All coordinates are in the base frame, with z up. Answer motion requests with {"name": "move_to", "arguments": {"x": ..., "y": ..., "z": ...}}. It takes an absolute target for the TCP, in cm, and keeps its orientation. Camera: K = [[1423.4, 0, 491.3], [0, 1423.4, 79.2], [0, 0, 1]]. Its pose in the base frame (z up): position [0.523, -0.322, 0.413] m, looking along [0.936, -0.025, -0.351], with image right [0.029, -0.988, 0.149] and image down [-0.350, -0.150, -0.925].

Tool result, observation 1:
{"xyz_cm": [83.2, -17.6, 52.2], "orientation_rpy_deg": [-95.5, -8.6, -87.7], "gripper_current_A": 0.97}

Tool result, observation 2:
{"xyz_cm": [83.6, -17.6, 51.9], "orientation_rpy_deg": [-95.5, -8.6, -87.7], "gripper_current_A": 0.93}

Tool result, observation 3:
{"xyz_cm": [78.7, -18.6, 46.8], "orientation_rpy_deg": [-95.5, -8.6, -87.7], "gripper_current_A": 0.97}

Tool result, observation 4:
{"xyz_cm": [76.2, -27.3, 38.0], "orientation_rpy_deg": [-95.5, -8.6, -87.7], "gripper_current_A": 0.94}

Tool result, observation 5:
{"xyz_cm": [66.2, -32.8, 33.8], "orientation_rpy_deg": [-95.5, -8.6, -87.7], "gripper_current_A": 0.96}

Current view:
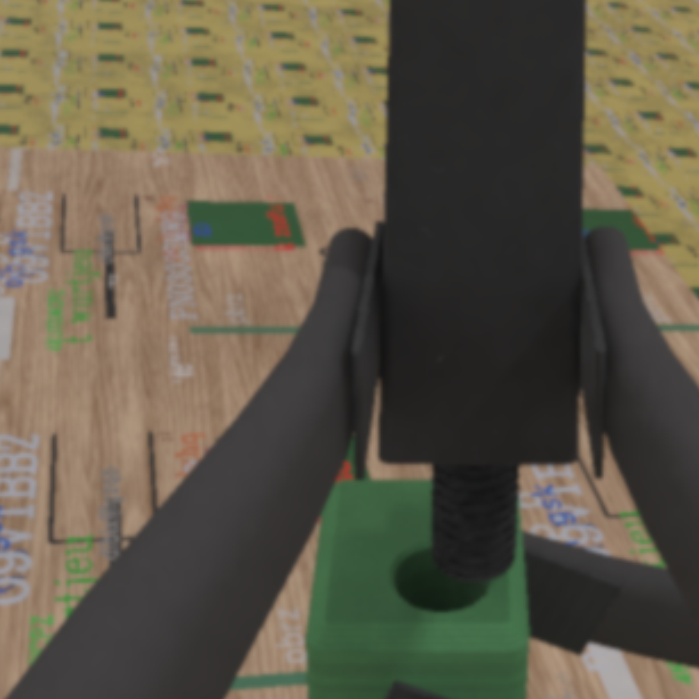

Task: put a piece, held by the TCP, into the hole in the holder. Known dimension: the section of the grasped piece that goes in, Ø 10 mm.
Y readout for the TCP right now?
-32.8 cm

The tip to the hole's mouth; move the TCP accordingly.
{"name": "move_to", "arguments": {"x": 66.2, "y": -32.5, "z": 33.5}}
